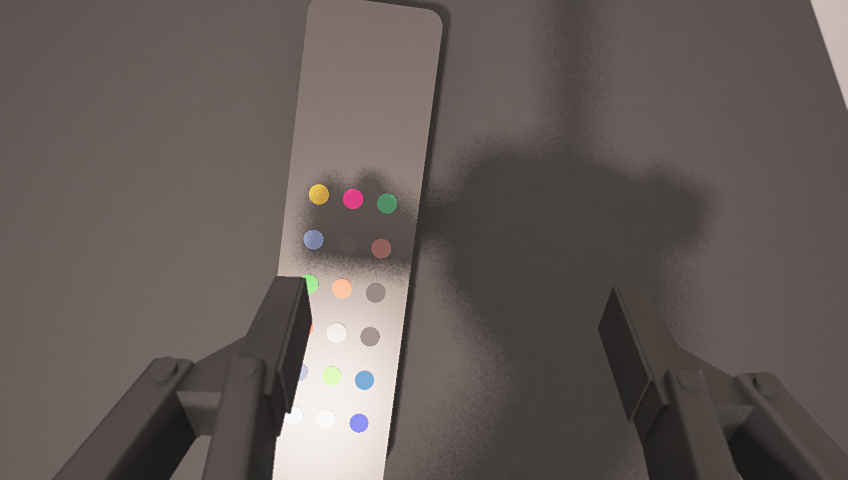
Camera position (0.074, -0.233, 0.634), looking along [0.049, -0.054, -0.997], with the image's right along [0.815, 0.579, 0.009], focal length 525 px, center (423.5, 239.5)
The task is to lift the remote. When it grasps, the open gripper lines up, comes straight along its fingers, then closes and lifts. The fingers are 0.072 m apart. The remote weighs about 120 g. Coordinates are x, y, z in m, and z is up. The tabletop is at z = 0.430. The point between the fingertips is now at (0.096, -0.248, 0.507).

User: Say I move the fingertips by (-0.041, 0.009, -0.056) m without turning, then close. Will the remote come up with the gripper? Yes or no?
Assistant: Yes

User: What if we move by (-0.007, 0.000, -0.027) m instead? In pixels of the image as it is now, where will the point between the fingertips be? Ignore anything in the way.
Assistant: (432, 272)

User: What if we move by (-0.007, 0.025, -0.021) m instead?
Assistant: (485, 201)

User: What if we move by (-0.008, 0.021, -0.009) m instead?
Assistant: (477, 213)

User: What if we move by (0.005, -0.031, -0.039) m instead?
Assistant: (405, 367)
